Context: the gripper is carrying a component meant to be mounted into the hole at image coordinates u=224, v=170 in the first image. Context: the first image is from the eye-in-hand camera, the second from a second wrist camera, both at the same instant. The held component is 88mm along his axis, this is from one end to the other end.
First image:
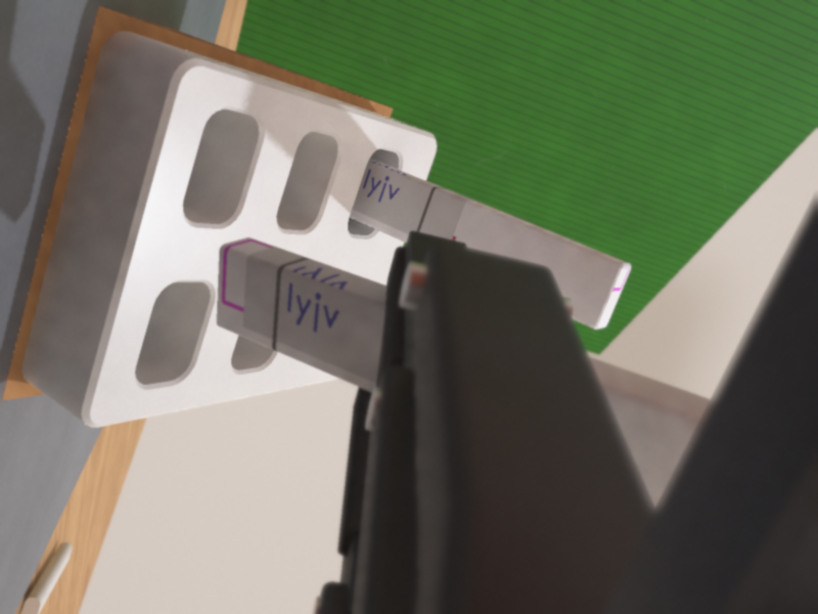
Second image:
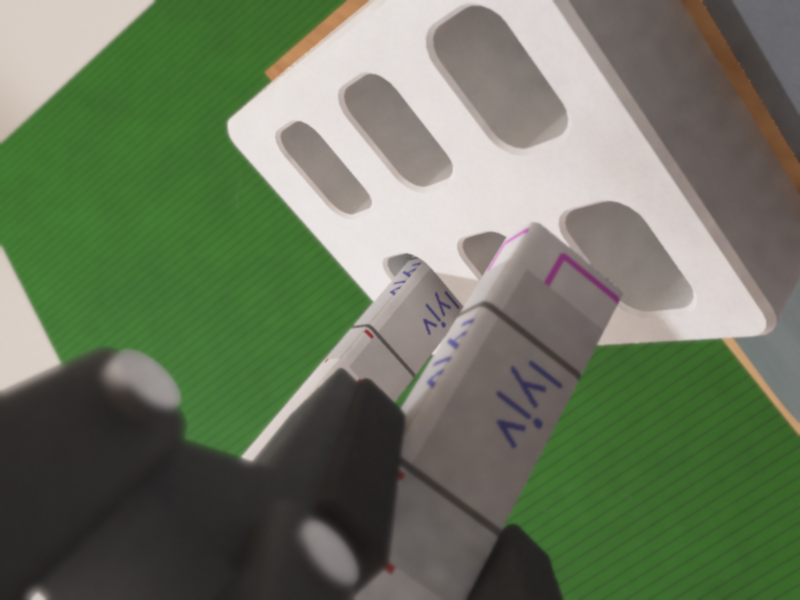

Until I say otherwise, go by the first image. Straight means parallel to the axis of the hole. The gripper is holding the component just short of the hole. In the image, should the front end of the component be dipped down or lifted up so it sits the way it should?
up
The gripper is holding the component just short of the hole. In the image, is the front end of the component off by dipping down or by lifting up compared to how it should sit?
down
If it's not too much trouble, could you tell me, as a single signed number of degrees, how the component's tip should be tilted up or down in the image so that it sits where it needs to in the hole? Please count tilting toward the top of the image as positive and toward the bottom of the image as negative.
+6°
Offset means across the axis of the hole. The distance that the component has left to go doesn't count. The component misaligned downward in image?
Yes
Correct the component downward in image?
No
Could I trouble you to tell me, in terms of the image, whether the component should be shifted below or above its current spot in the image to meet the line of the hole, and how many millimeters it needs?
Above, 19 mm
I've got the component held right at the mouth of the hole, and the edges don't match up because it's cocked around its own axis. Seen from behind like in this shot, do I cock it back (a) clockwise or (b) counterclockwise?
a
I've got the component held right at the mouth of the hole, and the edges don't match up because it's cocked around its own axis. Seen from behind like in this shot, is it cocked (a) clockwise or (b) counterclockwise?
b
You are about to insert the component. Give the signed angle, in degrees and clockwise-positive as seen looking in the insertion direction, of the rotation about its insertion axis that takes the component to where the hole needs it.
+13°
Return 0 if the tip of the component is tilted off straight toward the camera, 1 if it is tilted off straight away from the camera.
1
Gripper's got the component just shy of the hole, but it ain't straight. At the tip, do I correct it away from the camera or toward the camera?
Toward
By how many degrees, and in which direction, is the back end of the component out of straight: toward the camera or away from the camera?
2°, toward the camera
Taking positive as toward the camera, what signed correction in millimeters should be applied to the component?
-7 mm
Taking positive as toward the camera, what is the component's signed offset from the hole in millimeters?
+7 mm
